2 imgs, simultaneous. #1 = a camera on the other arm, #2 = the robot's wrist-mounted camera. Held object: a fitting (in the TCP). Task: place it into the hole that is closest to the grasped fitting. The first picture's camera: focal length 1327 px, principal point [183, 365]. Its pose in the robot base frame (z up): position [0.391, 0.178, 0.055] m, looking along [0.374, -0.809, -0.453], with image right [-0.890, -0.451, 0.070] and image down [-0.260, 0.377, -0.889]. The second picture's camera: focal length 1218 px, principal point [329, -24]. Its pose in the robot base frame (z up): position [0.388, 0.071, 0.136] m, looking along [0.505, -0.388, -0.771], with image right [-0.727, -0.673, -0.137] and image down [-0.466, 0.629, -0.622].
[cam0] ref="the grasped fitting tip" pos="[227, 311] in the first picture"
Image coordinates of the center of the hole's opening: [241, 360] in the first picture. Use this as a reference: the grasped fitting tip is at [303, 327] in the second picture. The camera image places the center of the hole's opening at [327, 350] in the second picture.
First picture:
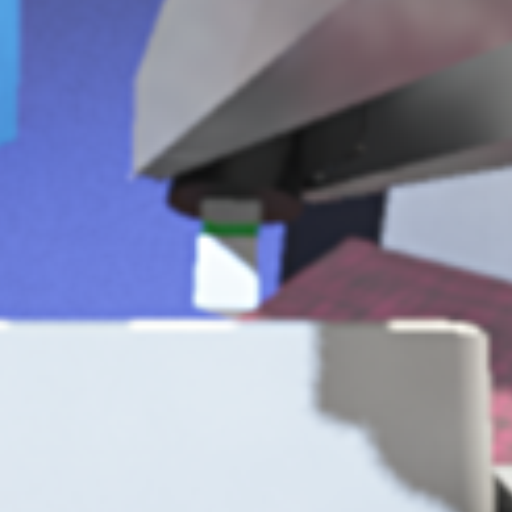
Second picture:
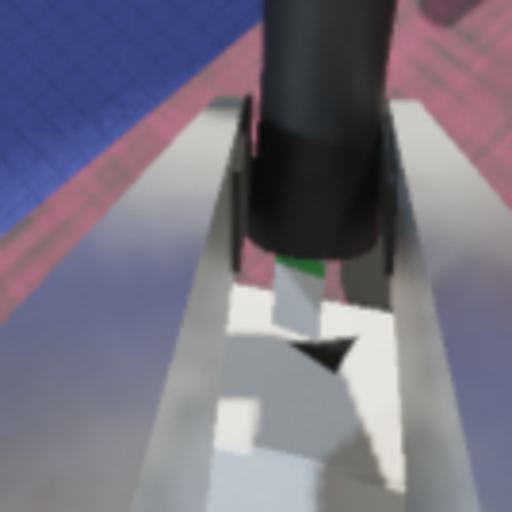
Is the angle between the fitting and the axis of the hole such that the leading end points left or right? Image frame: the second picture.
Left
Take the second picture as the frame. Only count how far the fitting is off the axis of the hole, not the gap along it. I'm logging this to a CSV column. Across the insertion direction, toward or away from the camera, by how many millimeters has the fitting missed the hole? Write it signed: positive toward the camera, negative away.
3.3
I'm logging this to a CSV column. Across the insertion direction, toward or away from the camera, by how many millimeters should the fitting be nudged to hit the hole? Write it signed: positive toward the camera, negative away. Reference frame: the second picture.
-3.3
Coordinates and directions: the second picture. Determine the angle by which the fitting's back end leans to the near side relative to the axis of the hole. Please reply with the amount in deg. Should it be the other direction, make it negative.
0
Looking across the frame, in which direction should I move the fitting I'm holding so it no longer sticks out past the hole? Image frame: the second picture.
To the right.
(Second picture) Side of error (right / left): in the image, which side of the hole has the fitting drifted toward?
Left
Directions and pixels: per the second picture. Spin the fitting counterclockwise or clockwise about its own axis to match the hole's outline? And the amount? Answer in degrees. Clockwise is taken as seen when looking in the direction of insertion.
Hard to tell from this view: somewhere between 46° clockwise and 16° clockwise. A closer look or another angle would help.
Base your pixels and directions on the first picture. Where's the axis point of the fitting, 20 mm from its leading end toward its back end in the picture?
[237, 158]
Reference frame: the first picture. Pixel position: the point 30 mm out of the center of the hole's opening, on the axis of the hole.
[239, 133]
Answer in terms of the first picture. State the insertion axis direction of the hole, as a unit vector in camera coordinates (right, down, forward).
[0.00, 0.98, -0.18]
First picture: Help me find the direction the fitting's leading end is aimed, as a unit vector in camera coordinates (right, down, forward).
[-0.07, 0.98, -0.21]
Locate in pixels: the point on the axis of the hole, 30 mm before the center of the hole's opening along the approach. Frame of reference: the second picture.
[328, 138]
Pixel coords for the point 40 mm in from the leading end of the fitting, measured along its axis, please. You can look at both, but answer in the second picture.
[327, 31]
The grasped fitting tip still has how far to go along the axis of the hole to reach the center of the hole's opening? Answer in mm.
5.3 mm
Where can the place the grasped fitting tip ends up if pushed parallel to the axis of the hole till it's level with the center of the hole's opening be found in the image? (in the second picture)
[303, 364]
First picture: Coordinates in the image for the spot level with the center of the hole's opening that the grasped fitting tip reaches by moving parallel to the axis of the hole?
[228, 354]
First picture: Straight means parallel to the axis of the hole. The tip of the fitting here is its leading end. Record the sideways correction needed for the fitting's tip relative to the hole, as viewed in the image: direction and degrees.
Right, 4°
